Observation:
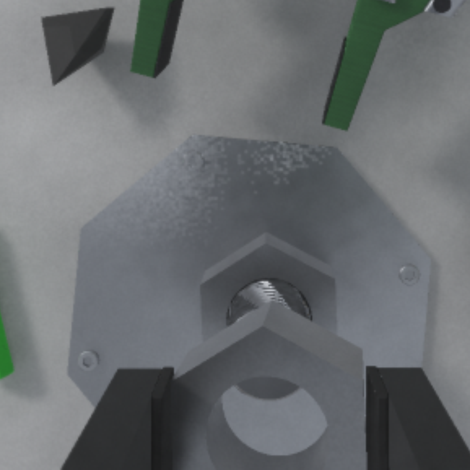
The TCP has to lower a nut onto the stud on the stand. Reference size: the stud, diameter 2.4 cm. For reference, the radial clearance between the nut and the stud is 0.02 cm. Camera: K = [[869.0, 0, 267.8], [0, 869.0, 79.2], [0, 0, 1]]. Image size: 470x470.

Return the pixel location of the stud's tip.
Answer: (269, 355)
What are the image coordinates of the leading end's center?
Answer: (276, 400)
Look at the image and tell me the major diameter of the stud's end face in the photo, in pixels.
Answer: 88 px
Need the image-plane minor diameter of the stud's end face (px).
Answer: 87 px
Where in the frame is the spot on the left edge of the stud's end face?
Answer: (225, 355)
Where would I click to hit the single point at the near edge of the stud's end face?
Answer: (268, 310)
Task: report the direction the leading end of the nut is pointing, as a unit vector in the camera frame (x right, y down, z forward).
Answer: [0.10, 0.00, 0.99]
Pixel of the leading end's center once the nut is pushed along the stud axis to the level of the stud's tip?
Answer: (276, 367)
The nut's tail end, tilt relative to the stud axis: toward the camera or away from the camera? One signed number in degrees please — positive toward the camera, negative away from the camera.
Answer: -1
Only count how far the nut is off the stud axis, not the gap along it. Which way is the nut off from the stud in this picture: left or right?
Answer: right
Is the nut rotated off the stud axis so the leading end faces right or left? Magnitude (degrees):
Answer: Right, 6 degrees
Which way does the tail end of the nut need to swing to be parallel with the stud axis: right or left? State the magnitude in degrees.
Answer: Right, 6 degrees
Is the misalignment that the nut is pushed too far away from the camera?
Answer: Yes
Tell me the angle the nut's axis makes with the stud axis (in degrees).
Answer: 6 degrees
